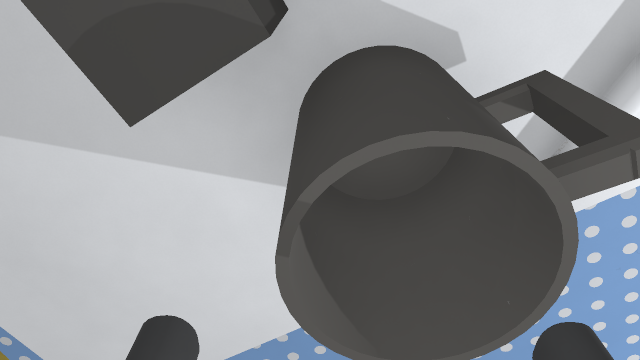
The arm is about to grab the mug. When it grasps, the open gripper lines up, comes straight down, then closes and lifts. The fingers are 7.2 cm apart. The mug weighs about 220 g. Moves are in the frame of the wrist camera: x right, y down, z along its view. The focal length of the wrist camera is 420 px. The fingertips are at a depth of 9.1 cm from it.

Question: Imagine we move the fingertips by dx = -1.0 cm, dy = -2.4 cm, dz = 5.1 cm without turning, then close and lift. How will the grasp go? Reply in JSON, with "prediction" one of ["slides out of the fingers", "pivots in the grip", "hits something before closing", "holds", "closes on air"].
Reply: {"prediction": "holds"}

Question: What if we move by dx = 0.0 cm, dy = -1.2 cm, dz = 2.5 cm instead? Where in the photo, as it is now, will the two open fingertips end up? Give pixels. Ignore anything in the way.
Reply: (225, 261) and (486, 265)
